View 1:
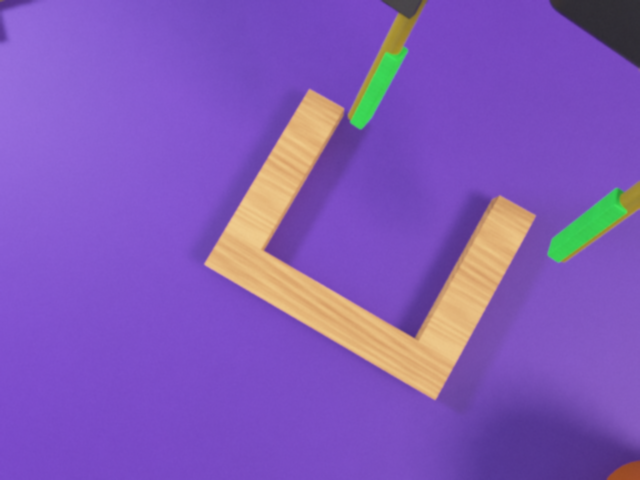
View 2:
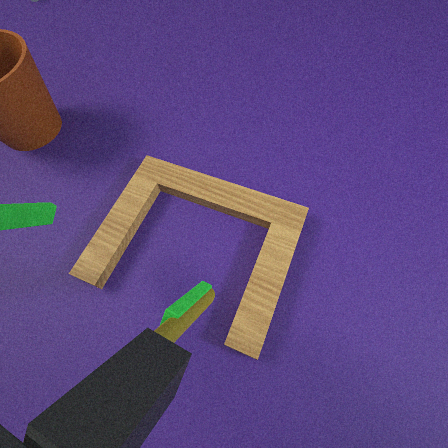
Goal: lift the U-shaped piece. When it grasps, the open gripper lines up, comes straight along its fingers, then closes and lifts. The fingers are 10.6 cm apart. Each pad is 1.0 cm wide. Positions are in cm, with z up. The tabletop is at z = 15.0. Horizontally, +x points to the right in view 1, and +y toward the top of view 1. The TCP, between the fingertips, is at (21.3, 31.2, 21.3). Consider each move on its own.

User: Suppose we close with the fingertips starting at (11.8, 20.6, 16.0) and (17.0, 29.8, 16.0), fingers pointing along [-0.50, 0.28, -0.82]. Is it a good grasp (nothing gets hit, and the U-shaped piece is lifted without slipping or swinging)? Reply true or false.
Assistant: true

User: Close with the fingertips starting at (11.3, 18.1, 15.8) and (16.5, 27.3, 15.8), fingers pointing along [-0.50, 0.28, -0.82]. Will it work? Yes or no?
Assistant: Yes

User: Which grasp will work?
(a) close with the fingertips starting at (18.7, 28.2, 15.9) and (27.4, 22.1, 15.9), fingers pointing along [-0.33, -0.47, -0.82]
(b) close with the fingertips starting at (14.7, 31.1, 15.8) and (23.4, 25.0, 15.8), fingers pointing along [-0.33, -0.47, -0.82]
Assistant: (a)
